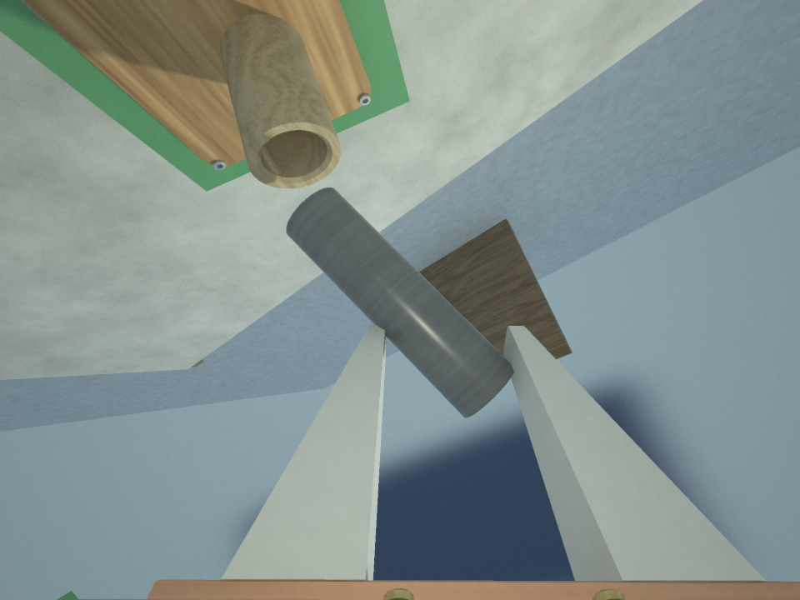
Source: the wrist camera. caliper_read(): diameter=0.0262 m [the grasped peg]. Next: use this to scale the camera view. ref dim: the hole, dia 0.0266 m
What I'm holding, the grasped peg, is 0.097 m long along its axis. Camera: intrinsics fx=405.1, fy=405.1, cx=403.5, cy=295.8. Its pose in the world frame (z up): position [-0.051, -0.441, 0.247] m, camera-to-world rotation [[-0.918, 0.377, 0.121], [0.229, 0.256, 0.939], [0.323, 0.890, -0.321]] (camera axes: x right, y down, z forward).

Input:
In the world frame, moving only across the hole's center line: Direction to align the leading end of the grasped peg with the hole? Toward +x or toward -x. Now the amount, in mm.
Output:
1.7 mm -x

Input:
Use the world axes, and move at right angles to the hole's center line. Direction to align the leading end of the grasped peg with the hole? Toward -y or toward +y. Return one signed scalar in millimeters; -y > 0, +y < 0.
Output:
5.7

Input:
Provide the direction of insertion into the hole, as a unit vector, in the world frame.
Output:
[0.00, 0.00, -1.00]

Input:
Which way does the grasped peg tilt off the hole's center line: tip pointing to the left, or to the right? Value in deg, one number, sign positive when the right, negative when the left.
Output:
-26

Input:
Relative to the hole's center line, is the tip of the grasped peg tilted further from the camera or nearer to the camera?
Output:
Nearer

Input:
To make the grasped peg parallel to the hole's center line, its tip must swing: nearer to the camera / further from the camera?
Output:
Further

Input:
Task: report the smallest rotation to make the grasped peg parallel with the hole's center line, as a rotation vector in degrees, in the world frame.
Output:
[14, 23, 0]

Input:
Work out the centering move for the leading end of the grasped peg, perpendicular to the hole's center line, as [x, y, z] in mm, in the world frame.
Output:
[-1.7, -5.7, 0.0]

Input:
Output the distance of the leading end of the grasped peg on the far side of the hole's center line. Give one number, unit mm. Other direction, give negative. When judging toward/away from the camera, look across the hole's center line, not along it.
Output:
6.0

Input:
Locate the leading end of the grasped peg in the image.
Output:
(312, 213)

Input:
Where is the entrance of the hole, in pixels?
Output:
(295, 158)

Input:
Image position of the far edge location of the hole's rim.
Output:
(302, 179)

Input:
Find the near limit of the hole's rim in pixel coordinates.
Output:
(288, 134)

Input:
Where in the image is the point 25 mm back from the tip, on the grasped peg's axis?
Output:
(355, 256)

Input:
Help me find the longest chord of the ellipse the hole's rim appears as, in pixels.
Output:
67

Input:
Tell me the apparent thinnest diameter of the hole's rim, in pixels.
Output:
46

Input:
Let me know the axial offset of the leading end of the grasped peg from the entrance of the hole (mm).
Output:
22.5

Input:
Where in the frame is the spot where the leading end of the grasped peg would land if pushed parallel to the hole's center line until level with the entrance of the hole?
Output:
(298, 168)

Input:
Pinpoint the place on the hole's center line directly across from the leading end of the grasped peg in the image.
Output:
(309, 204)
